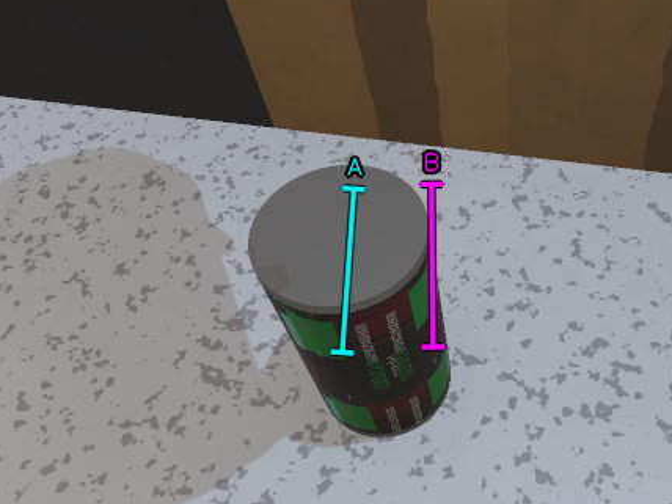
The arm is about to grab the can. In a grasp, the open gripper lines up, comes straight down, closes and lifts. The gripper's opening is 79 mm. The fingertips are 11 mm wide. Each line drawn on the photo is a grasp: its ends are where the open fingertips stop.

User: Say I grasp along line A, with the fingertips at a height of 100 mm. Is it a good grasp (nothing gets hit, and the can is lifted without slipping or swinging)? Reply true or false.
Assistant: true
